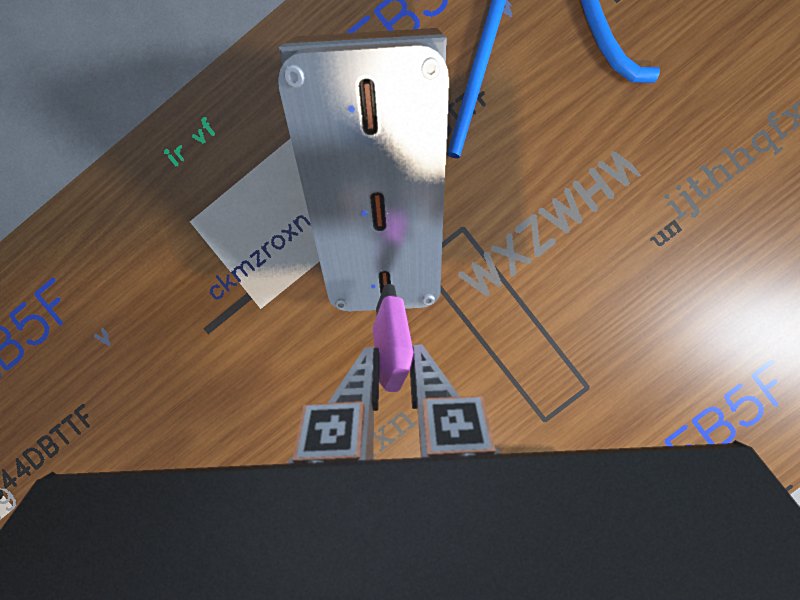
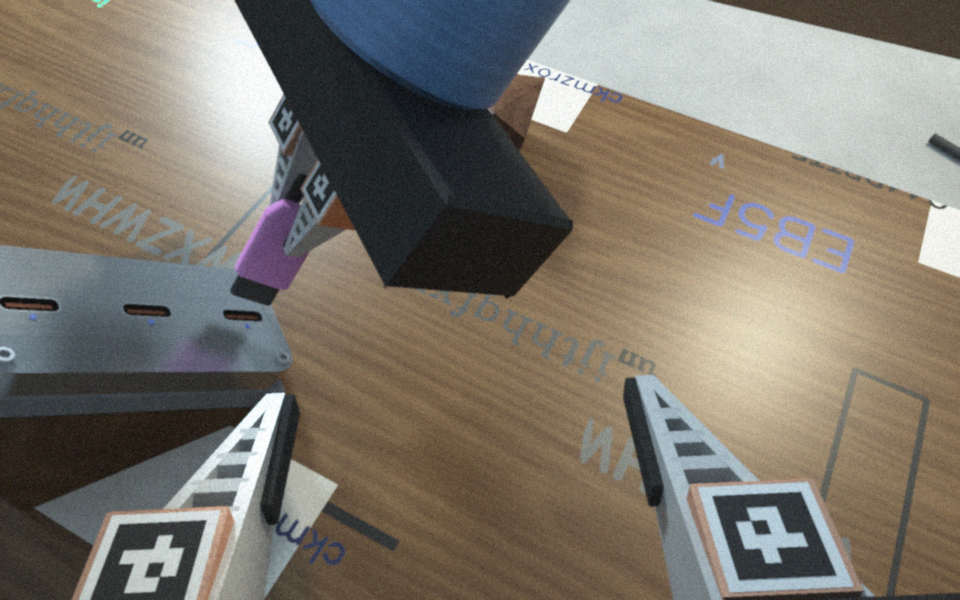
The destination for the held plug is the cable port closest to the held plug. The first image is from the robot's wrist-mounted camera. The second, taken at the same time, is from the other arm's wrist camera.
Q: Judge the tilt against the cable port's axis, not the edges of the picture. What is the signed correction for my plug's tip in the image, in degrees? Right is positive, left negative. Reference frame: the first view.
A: 6°
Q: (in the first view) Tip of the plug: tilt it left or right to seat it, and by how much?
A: Right by 6°
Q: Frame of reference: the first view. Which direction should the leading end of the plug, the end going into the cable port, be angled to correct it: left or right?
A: right
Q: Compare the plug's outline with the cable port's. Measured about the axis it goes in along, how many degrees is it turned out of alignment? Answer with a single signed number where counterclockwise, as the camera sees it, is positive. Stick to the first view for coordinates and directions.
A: -20 degrees
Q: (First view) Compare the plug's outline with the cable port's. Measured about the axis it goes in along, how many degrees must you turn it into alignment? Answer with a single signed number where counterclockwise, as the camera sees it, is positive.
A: +20 degrees
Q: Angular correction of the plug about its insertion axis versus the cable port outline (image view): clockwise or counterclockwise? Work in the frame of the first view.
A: counterclockwise
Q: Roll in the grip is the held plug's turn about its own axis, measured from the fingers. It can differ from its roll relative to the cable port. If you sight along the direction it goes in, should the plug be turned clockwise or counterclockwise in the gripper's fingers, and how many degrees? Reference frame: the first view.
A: Counterclockwise, 20 degrees
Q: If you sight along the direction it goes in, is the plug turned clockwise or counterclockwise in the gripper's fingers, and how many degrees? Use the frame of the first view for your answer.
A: Clockwise, 20 degrees
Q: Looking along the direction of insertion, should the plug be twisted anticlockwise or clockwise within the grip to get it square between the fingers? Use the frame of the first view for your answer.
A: anticlockwise
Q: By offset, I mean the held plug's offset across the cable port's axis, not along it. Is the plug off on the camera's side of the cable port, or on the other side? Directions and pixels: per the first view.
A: the camera's side
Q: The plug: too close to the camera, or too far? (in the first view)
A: Too close
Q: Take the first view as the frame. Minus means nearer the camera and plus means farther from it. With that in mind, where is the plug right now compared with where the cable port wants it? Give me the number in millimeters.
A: -1.7 mm
